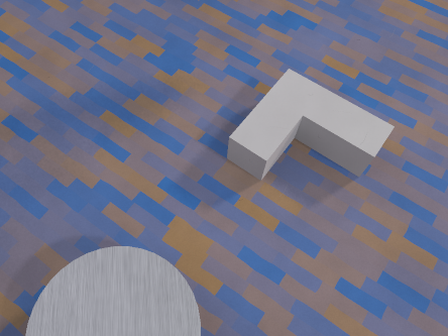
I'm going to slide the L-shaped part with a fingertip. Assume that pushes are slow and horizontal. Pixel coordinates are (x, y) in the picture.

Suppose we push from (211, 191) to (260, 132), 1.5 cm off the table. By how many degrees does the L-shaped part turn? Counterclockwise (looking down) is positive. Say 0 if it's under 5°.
-14
